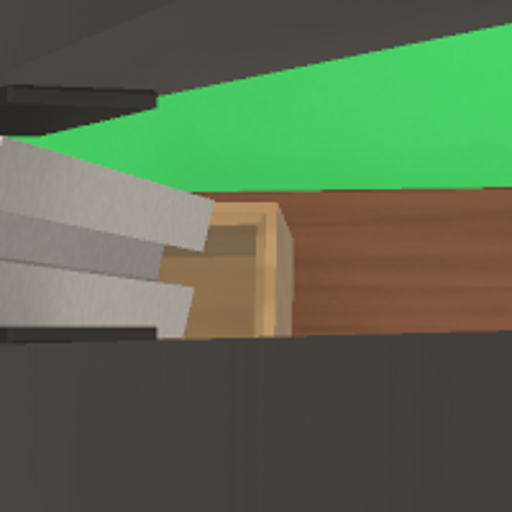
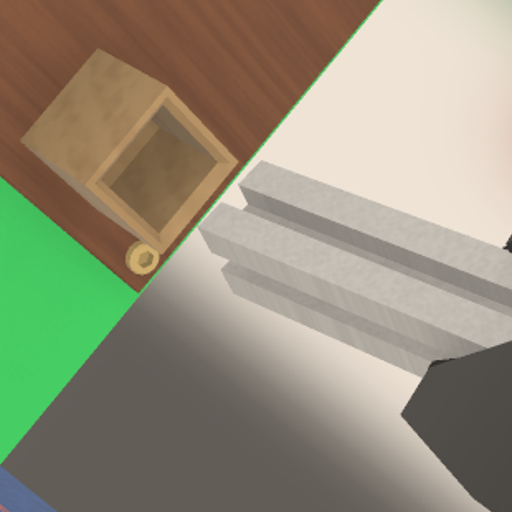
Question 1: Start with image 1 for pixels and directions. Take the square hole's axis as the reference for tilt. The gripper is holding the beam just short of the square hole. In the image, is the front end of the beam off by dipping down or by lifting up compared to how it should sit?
up
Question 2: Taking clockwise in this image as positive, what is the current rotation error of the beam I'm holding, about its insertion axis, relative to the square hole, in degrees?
+13°
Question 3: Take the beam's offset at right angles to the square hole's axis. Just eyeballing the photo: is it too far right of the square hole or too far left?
It's too far left.
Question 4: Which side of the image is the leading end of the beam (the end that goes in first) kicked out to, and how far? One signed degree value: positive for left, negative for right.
-6°
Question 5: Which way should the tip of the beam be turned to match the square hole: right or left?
Left
